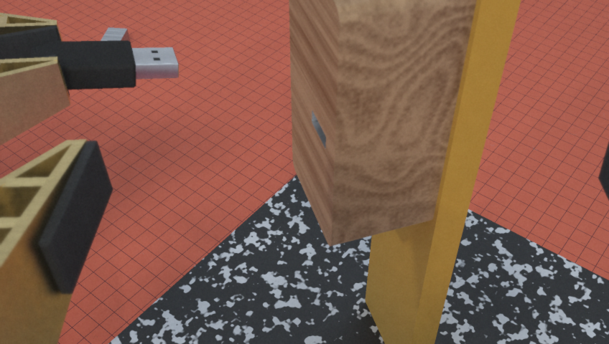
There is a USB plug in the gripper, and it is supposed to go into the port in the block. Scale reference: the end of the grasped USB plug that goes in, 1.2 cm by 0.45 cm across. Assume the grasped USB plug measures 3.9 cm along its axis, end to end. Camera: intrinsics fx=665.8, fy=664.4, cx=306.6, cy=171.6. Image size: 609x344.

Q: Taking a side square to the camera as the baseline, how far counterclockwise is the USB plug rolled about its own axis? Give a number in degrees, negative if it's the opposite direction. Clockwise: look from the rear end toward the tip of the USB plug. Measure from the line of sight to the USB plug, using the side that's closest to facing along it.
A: -24

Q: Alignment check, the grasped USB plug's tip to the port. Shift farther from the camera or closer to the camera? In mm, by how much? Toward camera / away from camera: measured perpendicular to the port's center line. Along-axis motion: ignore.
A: 16 mm closer

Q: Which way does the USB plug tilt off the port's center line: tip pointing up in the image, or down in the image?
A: down

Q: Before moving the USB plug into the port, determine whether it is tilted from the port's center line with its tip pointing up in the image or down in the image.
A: down

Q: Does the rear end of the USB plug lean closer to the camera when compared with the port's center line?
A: yes

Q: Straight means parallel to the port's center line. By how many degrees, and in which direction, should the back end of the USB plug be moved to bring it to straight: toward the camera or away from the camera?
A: 4°, away from the camera

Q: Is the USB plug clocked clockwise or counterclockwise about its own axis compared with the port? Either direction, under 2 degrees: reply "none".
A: counterclockwise

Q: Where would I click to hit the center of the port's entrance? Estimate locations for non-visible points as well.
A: [318, 129]

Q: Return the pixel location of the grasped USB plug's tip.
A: [176, 62]

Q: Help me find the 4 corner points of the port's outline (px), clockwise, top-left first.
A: [311, 109], [326, 136], [325, 149], [311, 122]

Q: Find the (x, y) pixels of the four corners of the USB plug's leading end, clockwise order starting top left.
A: [173, 46], [178, 63], [178, 78], [173, 61]

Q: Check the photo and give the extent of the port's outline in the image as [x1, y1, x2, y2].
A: [311, 109, 326, 149]

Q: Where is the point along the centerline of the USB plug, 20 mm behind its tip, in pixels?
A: [103, 64]

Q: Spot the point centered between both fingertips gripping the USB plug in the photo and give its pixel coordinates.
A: [63, 60]

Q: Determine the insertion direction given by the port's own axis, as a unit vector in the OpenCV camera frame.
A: [0.95, -0.22, 0.22]

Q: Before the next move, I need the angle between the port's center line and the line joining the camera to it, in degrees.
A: 76

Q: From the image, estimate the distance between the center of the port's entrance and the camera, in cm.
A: 18.8 cm

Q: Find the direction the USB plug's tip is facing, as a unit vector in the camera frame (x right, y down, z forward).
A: [0.95, -0.07, 0.30]

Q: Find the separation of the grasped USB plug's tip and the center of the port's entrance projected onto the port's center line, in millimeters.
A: 34

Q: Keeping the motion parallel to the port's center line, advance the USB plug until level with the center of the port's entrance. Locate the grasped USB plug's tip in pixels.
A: [288, 41]

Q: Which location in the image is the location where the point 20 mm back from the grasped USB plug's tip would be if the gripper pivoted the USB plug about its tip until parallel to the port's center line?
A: [105, 75]
